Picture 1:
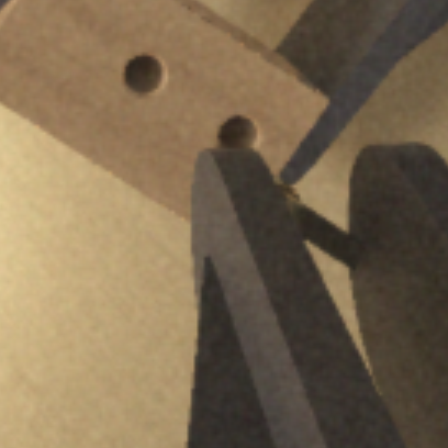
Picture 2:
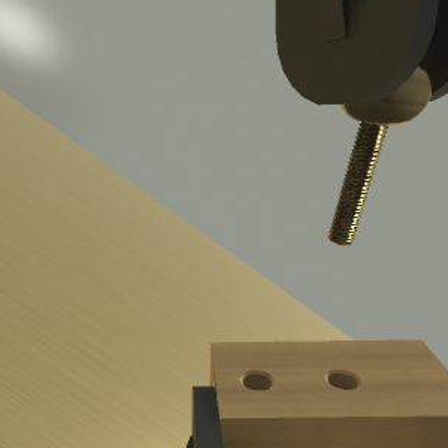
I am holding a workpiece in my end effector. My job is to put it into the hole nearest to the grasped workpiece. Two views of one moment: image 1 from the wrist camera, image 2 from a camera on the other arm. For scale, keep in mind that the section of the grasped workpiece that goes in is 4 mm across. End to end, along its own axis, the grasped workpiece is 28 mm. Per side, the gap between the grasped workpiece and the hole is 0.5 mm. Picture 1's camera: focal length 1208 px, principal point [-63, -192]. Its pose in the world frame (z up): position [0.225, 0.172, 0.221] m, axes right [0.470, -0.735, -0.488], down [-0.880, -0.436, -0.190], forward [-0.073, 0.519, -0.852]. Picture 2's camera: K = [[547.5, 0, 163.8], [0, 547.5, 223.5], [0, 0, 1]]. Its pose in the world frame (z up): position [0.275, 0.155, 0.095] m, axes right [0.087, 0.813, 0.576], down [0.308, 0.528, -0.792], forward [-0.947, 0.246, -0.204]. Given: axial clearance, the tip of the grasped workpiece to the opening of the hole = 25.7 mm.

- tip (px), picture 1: [220, 164]
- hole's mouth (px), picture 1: [144, 75]
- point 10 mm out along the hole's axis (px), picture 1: [163, 103]
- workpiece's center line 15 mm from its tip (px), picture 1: [264, 194]
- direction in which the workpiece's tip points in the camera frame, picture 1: [-0.04, 0.11, 0.99]
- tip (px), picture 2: [339, 240]
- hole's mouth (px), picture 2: [342, 379]
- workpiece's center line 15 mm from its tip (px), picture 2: [365, 151]
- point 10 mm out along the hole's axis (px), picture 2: [347, 327]
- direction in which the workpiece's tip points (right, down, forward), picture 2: [-0.10, 0.88, 0.47]
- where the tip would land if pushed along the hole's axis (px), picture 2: [328, 380]
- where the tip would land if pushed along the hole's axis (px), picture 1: [163, 83]

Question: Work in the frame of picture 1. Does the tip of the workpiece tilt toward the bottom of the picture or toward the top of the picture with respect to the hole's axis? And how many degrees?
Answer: 12° down

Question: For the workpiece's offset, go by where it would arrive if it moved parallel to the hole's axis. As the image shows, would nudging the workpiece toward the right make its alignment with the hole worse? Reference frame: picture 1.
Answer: Yes

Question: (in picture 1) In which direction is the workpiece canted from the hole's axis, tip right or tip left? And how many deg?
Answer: 0°

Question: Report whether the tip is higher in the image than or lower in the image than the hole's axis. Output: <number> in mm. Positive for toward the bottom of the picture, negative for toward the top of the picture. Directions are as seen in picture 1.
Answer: 1.1

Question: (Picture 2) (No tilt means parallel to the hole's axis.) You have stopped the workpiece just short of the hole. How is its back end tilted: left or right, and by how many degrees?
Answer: Right, 10°

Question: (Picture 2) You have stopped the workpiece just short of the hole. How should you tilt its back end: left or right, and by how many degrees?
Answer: Left, 10°
